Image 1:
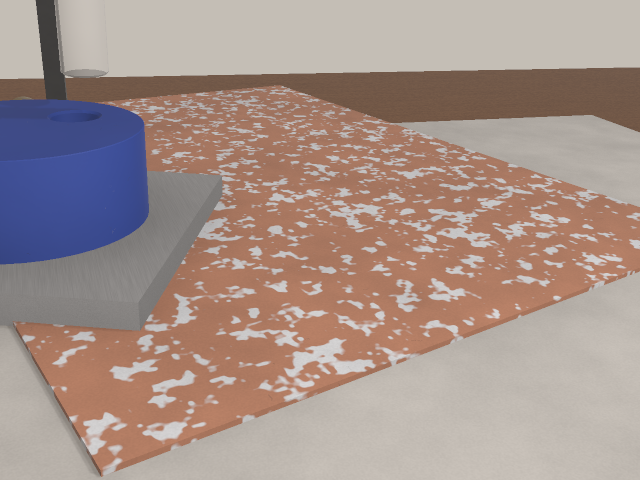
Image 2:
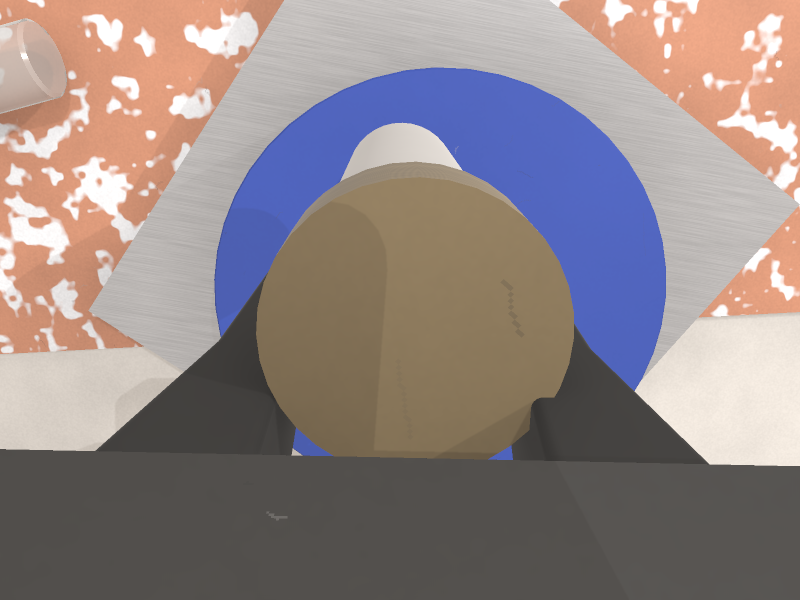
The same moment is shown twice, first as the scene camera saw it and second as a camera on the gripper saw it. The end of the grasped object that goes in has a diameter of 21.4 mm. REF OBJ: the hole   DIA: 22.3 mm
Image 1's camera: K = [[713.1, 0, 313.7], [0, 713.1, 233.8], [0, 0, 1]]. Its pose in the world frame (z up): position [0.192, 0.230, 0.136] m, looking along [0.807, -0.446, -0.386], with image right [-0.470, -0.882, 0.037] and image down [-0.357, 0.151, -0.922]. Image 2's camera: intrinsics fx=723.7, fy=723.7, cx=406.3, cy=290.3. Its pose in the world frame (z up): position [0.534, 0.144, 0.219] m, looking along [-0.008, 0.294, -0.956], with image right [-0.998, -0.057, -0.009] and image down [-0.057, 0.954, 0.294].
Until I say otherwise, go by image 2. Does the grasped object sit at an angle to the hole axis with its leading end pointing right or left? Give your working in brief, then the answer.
Leading end at (401, 176)
50 mm back along its center line: (406, 229)
If it were straight, that would be at (395, 229)
The difference has a component of 10.8 px right
At about 7.41 px/mm, that's 10.8 / 7.41 = 1.5 mm
Its tail end leans asin(1.5 / 50) = 2° that way, so its leading end points left
Answer: left
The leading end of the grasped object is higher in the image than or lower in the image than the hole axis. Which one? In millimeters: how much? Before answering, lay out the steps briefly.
Leading end at (401, 176), hole at (403, 193)
Gap along the axis ≈ 19.4 mm
Pushed straight in, it lands at (402, 164)
Its miss has a component of 28.8 px toward the top of the picture
Scale that way ≈ 4.39 px/mm
Offset = 28.8 / 4.39 = 6.6 mm
Answer: 6.6 mm higher
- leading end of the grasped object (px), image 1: (85, 73)
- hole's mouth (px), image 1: (74, 115)
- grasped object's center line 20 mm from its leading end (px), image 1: (81, 29)
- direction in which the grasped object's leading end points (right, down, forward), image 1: [-0.05, 0.91, 0.41]
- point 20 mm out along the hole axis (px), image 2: (401, 209)
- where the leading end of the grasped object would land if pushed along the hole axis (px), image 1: (88, 114)
